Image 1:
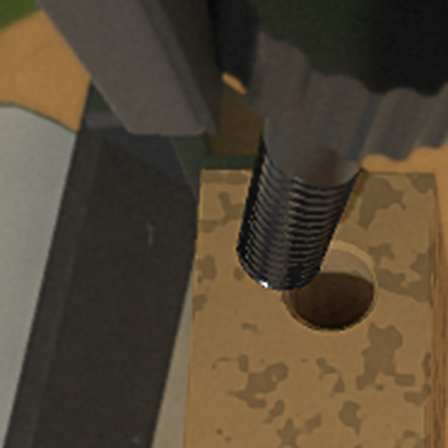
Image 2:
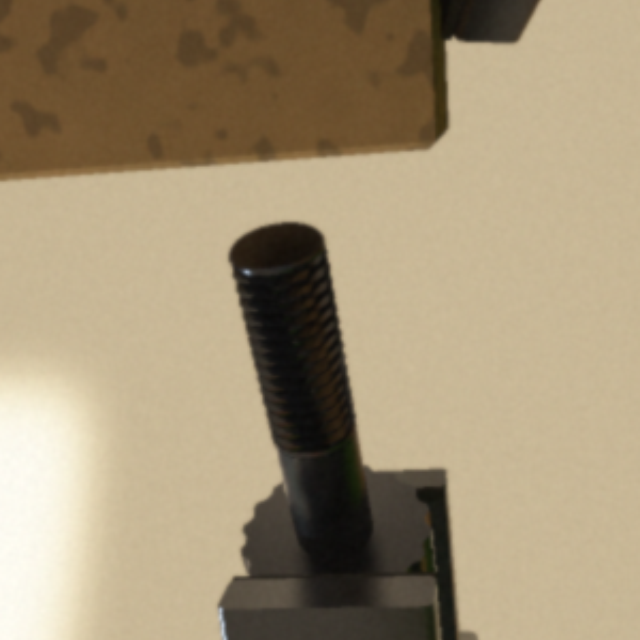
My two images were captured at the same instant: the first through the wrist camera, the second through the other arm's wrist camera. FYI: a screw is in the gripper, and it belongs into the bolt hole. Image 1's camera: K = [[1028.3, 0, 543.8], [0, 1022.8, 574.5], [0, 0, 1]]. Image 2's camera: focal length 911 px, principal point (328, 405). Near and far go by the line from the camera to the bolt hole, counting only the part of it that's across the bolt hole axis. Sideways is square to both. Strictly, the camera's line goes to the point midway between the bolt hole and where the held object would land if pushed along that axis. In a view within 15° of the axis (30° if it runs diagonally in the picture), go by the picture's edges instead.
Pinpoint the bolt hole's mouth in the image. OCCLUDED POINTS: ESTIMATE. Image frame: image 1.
(330, 286)

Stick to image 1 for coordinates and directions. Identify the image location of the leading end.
(279, 254)

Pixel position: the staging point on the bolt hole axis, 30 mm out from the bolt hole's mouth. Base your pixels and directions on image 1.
(256, 97)

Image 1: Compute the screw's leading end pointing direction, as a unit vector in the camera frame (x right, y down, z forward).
[-0.38, 0.18, 0.91]

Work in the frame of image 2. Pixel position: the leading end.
(276, 244)

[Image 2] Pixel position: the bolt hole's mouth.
(278, 152)

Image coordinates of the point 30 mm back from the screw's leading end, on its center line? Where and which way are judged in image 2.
(331, 514)

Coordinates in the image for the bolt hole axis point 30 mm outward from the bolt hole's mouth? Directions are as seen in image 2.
(310, 499)

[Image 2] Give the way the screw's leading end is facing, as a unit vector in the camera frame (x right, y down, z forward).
[-0.15, -0.77, -0.62]

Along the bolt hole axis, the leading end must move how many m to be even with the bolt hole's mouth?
0.0067 m

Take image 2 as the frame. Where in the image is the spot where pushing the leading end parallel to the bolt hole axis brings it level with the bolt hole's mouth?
(267, 155)

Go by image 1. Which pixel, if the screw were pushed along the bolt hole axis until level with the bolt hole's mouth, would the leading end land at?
(294, 286)

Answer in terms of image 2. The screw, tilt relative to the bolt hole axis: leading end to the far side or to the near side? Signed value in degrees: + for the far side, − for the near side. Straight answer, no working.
-20

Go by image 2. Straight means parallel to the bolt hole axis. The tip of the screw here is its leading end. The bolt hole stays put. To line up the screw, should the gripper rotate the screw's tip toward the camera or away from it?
Rotate the tip 20° away from the camera.

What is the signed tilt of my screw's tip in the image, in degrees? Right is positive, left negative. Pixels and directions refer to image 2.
-5°

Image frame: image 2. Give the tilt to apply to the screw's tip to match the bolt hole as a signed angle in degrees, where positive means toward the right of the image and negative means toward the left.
+5°
